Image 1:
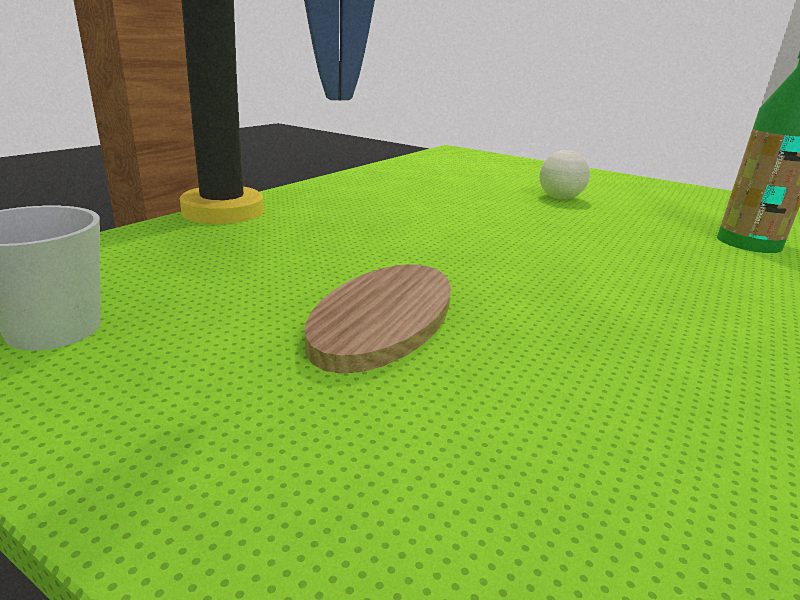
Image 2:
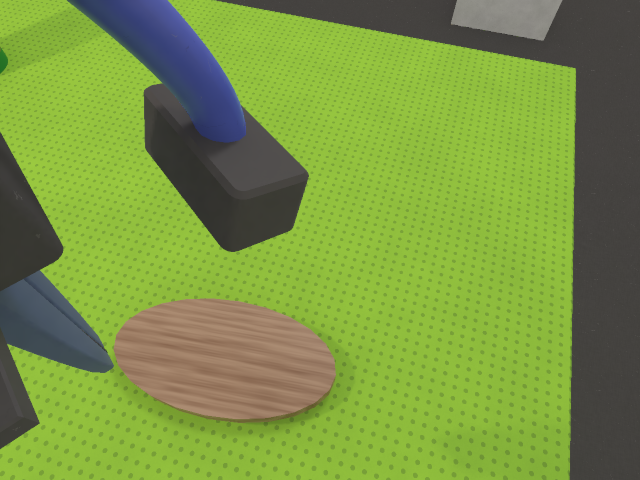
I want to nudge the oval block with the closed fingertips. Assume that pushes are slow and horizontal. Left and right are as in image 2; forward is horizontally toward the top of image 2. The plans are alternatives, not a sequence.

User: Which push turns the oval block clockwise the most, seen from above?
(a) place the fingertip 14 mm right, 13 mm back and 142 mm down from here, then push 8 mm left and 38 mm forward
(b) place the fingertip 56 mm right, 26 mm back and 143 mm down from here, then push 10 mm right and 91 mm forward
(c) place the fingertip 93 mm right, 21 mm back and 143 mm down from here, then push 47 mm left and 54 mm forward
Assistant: (a)

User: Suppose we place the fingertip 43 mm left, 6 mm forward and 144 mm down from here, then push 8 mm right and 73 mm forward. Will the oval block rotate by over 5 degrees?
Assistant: Yes.

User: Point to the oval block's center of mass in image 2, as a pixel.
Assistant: (225, 357)

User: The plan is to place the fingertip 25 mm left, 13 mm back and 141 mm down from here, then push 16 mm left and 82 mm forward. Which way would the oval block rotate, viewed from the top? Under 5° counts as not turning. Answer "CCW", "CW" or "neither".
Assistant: CW

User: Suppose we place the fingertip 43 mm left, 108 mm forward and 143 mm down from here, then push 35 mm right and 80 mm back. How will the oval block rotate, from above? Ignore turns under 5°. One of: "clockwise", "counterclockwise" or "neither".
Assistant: counterclockwise

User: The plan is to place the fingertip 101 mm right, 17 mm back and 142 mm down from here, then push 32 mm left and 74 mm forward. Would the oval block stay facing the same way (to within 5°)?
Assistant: No.
